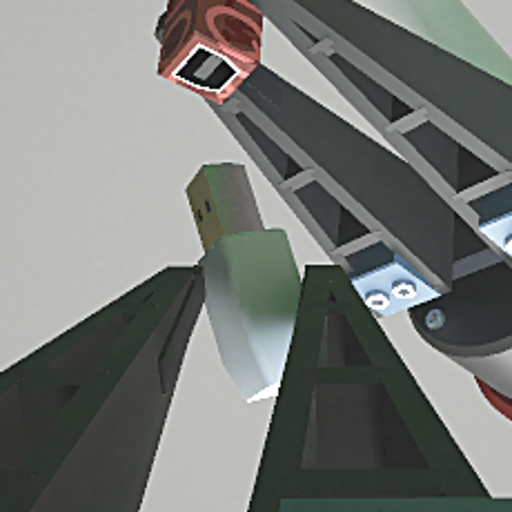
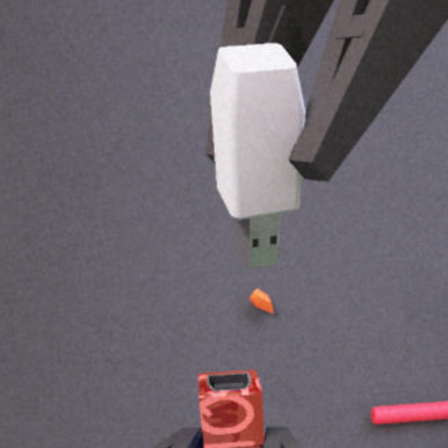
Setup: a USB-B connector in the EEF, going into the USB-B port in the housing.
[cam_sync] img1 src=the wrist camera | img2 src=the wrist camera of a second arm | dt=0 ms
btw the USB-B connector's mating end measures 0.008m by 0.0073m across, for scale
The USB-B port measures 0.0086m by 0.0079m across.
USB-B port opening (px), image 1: x=207, y=70
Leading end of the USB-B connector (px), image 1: x=215, y=174
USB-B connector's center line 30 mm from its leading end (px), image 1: x=274, y=360
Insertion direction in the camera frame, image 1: [0.00, -0.87, 0.49]
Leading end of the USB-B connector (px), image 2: x=258, y=255
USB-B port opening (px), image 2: x=229, y=382
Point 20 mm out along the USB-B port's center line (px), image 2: x=222, y=290
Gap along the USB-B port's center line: 26.4 mm
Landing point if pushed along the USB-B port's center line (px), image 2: x=263, y=379
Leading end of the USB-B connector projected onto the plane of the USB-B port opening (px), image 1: x=228, y=44
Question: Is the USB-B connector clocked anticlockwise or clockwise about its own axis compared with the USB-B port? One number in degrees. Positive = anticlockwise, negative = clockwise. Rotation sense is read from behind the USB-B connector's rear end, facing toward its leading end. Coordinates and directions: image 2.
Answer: 11
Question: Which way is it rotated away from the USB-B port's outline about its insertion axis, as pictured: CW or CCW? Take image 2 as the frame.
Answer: CCW
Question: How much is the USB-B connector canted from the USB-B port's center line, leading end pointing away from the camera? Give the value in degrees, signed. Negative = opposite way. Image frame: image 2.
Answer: 25
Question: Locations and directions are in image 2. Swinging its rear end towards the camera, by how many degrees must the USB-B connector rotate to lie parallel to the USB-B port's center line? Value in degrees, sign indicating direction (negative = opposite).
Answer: -25
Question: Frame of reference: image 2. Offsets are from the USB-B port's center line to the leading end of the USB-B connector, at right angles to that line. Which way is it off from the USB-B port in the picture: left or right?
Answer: Right
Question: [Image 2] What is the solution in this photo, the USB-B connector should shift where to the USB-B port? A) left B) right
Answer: A
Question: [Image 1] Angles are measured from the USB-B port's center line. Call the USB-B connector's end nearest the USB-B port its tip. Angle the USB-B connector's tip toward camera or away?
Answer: away
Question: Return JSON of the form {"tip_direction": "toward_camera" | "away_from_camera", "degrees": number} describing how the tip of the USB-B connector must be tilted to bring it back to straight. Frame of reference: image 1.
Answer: {"tip_direction": "away_from_camera", "degrees": 12}
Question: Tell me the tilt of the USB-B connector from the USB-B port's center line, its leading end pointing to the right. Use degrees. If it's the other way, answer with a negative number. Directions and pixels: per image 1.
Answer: -22
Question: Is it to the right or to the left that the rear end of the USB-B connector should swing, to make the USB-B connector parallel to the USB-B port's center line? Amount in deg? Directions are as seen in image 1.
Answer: Left, 22°
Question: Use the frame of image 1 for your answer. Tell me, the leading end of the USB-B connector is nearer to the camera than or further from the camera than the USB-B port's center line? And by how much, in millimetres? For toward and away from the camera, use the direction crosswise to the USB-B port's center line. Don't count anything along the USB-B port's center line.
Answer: Nearer, 7.0 mm
